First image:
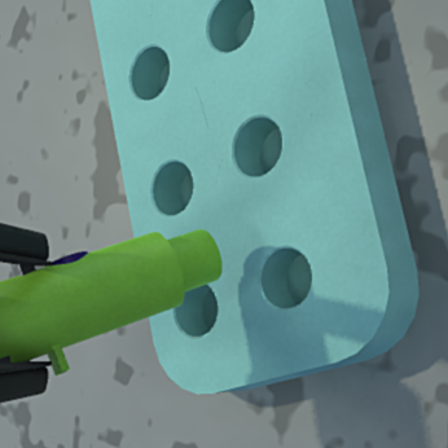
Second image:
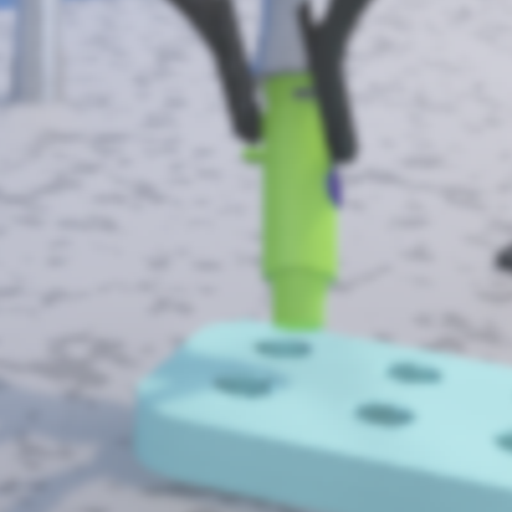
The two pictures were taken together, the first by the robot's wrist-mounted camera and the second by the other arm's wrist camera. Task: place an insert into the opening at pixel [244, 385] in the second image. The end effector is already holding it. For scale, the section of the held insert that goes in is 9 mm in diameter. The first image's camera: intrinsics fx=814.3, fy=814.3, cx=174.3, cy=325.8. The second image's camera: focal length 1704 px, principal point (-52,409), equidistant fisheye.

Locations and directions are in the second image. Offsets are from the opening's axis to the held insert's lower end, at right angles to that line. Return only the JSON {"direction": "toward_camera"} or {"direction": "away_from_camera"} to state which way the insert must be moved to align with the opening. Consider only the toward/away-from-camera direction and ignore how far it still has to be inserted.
{"direction": "toward_camera"}

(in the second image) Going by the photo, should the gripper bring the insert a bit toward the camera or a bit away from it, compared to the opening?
A bit toward the camera, 6 mm.

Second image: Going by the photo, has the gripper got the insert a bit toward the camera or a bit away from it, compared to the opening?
A bit away from the camera, 6 mm.

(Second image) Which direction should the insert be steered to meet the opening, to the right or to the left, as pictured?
It should be steered to the left.

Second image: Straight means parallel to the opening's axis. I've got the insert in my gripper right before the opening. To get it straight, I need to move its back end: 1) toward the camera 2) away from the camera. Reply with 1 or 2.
1

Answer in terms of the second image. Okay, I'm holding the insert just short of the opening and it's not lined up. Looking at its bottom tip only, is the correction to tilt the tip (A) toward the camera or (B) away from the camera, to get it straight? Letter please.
B

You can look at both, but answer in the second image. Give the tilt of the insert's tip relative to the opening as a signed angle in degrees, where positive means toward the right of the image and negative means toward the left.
+4°

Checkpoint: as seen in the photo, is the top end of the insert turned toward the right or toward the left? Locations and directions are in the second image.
left
